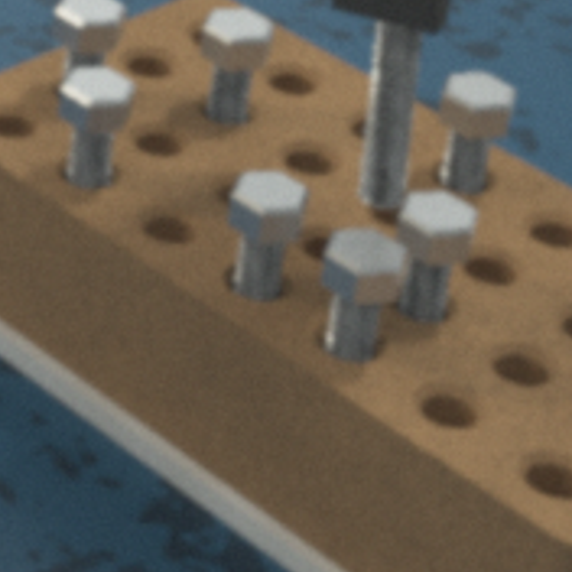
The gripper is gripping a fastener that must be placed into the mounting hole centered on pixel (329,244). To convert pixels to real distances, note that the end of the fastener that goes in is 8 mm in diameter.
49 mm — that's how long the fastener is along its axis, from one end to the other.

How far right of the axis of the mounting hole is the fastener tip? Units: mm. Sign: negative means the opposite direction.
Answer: 7.6
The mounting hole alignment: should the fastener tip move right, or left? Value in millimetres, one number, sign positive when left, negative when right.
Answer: 7.6
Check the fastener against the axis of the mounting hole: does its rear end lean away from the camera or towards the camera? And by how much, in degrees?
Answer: Away, 1.6 degrees
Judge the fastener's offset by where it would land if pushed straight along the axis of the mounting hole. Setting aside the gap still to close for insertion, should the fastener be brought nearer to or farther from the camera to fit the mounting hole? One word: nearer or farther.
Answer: farther
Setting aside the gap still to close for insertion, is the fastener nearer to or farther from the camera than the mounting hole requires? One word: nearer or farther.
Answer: nearer
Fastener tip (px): (381, 198)
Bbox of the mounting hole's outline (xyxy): [303, 229, 355, 259]
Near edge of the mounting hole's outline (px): (327, 258)
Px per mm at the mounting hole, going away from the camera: 3.1
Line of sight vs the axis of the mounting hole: 56.0 degrees
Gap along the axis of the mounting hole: 13.6 mm
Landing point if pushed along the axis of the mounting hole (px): (370, 260)
